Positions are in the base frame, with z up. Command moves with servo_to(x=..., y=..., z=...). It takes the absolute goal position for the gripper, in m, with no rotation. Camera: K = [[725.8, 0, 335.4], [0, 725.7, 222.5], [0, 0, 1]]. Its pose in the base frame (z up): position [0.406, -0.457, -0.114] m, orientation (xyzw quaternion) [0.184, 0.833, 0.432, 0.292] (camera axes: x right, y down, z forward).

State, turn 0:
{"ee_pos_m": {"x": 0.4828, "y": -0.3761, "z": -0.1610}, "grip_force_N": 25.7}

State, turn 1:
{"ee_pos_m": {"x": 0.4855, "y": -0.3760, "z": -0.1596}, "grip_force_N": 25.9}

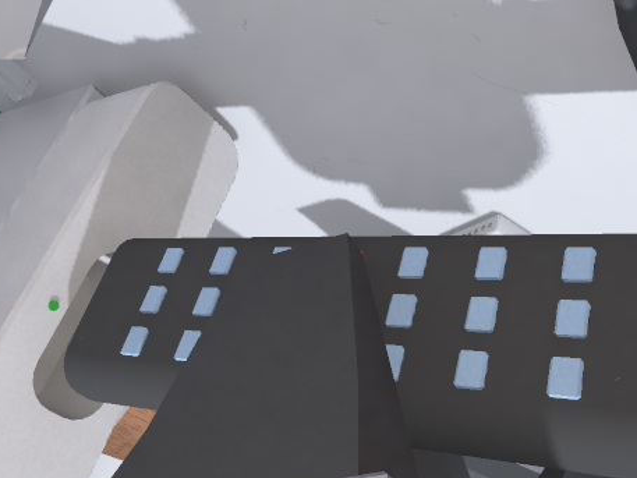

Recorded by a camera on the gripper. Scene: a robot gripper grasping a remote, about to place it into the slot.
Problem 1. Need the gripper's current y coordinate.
-0.3760 m

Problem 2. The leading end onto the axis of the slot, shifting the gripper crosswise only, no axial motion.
servo_to(x=0.4855, y=-0.3761, z=-0.1559)

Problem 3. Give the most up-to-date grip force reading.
25.9 N
